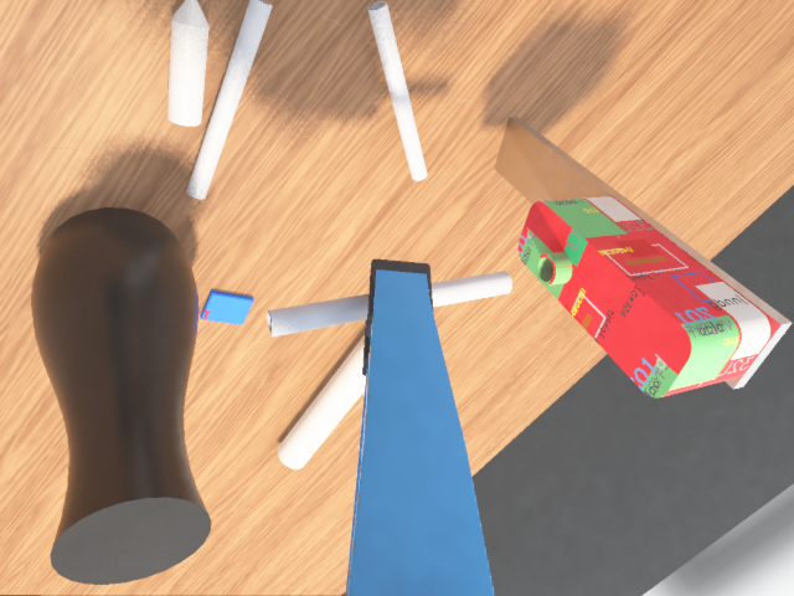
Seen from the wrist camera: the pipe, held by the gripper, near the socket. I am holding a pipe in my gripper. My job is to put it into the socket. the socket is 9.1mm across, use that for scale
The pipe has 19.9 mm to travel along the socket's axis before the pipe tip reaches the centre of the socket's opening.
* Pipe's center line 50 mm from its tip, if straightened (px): (373, 299)
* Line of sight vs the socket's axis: 52 deg
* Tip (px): (505, 282)
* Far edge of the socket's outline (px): (537, 270)
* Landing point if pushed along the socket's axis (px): (551, 276)
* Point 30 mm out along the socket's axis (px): (475, 278)
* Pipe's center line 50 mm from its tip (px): (373, 305)
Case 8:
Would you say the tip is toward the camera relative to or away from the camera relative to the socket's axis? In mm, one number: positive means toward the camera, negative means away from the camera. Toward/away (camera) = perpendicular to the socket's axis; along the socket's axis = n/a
+3
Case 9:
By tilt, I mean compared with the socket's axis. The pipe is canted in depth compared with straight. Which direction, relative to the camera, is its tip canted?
Toward the camera
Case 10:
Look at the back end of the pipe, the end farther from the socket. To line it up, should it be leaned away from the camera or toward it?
Toward it
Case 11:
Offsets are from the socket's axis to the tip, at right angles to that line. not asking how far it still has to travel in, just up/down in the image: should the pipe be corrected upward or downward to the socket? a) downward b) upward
b
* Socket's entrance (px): (545, 269)
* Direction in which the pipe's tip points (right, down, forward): [0.92, -0.16, 0.36]
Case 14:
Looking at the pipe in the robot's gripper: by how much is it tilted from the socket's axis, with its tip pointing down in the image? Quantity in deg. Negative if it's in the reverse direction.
-2
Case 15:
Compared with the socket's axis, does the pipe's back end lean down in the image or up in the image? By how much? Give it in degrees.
Down, 2 deg
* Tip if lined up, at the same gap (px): (500, 275)
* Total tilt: 3 deg
